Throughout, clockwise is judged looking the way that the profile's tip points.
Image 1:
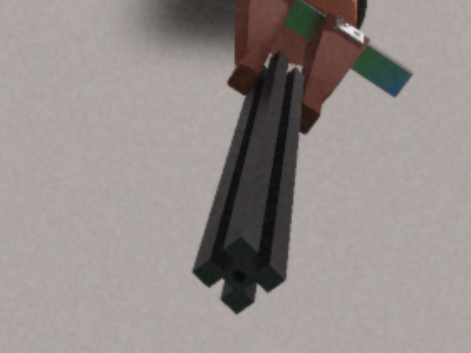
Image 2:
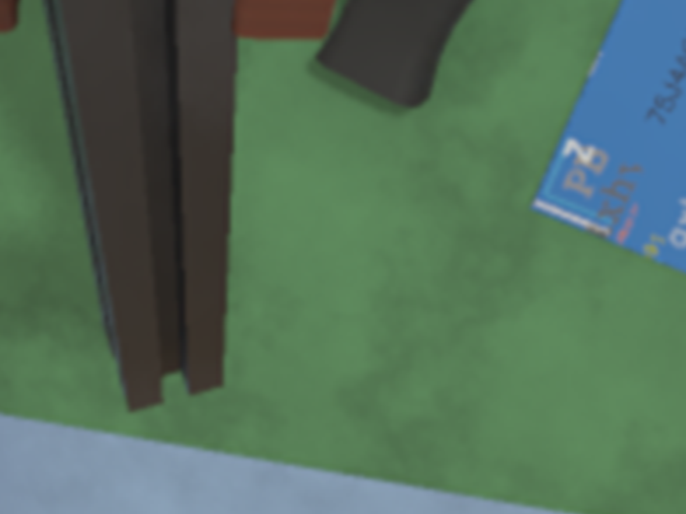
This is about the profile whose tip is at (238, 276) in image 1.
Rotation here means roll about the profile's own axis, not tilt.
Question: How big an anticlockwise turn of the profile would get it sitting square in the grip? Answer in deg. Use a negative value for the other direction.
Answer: -16.4
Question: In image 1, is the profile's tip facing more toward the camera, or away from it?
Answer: Toward
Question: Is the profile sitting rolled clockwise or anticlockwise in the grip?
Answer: Anticlockwise
